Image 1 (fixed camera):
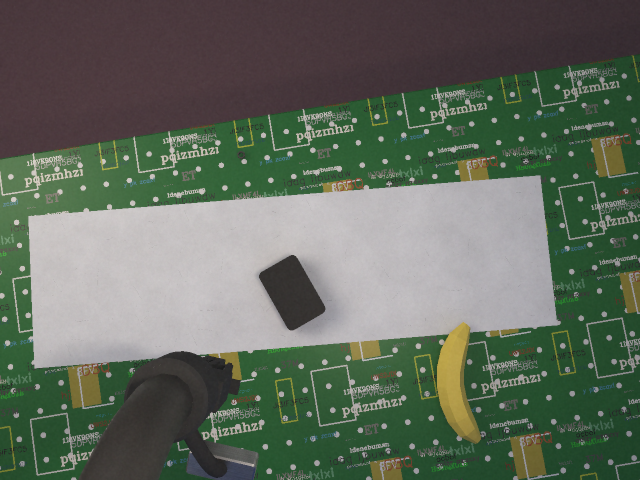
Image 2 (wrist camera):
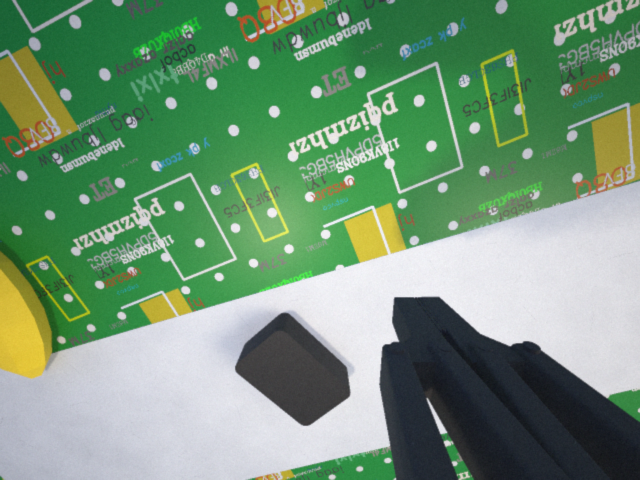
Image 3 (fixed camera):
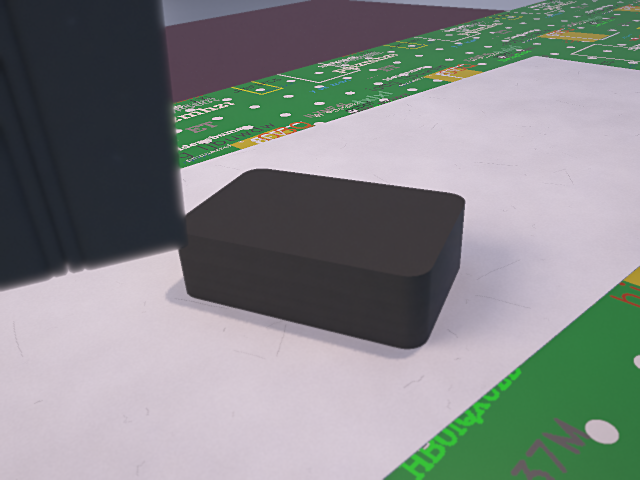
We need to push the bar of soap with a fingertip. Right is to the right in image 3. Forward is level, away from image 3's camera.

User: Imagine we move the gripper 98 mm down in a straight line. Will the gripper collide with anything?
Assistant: Yes
